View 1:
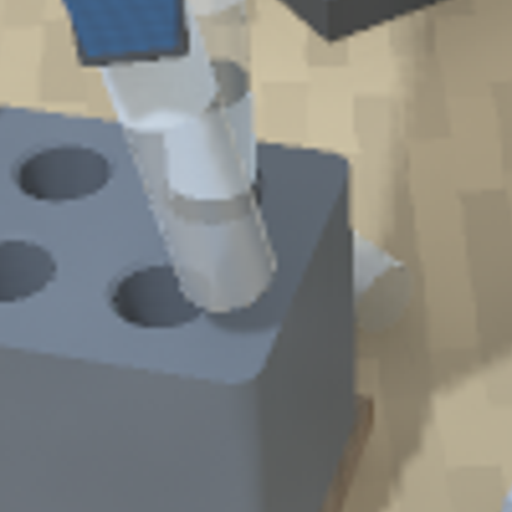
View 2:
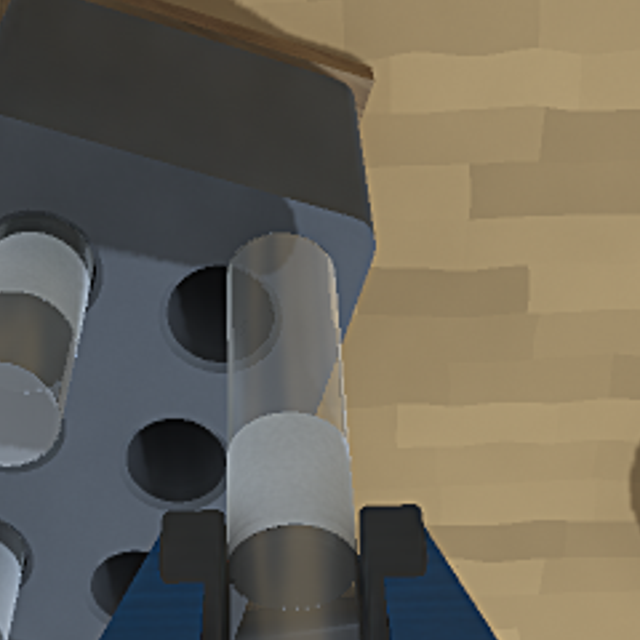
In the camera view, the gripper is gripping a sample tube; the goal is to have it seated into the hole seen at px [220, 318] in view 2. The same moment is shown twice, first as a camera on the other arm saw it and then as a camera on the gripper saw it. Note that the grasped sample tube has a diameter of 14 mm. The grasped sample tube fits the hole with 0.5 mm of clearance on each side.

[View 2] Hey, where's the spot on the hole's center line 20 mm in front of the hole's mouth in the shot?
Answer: [216, 393]

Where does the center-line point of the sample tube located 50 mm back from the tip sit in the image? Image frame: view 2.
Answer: [292, 565]

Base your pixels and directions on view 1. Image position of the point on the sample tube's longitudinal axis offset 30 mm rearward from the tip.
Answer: [173, 119]

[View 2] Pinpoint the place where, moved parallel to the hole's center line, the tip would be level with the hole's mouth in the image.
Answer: [280, 246]

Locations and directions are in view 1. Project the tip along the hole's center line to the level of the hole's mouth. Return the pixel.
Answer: [234, 324]

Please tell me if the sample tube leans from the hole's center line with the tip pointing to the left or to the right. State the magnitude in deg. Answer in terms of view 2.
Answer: left, 1.2 degrees

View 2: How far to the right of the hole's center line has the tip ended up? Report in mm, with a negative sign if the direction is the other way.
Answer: 8.0

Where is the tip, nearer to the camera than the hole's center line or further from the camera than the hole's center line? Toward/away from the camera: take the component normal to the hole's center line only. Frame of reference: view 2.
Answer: nearer

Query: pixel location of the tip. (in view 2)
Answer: [281, 273]

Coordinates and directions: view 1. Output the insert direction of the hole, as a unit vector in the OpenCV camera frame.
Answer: [0.04, 0.75, 0.66]

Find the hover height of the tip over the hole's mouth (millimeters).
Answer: 8.1 mm

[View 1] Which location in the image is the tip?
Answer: [231, 282]

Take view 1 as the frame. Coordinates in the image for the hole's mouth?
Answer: [162, 290]

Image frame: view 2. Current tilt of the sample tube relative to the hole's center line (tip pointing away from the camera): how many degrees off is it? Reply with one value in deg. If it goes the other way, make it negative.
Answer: -11.6

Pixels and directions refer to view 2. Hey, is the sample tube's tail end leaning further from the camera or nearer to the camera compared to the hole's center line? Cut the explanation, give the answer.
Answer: further

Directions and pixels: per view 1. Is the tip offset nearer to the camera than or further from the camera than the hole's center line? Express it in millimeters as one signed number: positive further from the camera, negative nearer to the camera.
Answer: -9.1

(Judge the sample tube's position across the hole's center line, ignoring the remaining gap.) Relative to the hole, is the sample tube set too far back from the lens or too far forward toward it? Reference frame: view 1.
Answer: Too far forward toward the lens, 9.1 mm.

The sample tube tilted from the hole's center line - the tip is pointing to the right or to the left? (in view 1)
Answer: right
